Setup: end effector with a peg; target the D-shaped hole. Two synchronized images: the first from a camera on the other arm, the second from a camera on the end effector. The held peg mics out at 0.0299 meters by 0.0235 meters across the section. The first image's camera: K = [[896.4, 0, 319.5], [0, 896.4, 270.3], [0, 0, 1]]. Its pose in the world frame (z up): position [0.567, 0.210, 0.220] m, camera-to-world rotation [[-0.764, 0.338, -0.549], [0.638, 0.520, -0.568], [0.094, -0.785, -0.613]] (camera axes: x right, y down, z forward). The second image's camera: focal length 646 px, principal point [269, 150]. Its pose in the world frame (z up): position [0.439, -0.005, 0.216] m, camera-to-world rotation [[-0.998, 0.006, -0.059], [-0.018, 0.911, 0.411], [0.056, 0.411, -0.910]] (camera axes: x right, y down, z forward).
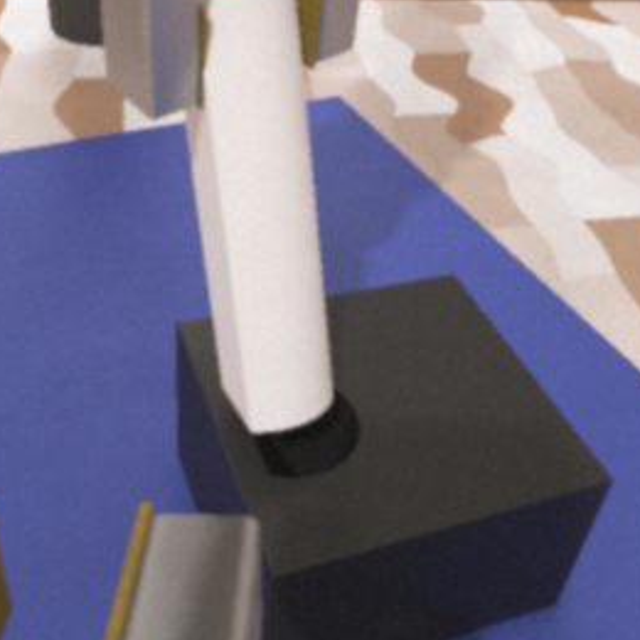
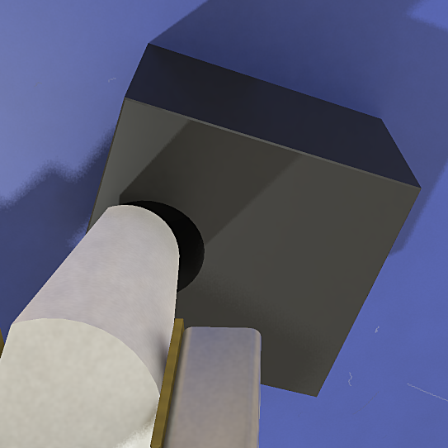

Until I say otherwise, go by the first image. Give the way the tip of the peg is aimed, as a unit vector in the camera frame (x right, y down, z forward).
[0.09, 0.93, 0.34]
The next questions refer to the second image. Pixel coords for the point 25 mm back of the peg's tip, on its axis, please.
[113, 283]
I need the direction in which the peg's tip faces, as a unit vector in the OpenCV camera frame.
[-0.12, -0.07, 0.99]
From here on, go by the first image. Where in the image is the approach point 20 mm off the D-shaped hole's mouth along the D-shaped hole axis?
[298, 364]
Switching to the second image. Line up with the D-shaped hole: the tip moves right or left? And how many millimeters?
5 mm right
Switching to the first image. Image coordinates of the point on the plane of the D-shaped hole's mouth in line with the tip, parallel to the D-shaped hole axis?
[268, 423]
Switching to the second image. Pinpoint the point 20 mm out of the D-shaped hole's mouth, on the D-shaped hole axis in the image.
[137, 293]
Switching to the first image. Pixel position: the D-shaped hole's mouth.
[292, 423]
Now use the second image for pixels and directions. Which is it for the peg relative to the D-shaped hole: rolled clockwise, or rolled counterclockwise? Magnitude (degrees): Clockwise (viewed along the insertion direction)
0 degrees
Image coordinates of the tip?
[124, 258]
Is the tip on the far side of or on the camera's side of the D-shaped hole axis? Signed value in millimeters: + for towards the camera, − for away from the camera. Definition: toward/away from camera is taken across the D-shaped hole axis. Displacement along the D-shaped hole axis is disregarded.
2
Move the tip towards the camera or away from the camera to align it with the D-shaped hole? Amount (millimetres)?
2 mm away
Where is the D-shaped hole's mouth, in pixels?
[146, 251]
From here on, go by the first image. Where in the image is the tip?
[270, 399]
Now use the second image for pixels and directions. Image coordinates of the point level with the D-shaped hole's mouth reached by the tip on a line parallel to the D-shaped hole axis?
[129, 241]
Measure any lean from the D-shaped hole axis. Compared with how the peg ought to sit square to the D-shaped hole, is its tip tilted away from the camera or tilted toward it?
Away from the camera
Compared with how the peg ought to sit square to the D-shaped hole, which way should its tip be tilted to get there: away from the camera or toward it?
Toward it
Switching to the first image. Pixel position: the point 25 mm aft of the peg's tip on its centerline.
[258, 302]
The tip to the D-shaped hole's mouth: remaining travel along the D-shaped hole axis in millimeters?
9 mm
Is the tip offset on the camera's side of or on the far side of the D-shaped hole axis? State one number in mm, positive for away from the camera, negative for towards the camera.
-1
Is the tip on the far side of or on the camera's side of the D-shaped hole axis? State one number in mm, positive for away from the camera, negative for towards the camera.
-1
